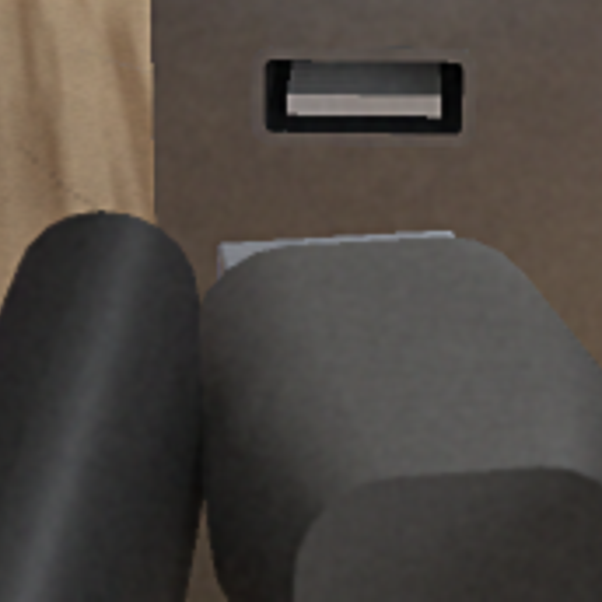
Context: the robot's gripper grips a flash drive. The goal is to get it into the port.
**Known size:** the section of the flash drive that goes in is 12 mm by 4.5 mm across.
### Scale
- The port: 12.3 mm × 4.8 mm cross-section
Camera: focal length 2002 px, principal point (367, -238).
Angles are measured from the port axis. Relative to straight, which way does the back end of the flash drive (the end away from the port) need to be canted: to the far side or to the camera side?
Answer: Far side
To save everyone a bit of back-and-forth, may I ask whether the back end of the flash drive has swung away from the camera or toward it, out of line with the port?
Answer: Toward
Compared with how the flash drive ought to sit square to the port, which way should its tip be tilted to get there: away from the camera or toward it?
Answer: Toward it
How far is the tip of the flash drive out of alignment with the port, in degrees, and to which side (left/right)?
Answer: 7.7 degrees, left
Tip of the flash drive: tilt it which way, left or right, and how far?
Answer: 7.7° to the right
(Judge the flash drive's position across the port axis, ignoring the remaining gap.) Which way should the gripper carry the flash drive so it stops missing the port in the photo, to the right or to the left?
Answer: It should carry it to the right.
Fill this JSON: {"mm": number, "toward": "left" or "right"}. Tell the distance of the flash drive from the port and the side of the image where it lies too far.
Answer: {"mm": 1, "toward": "left"}
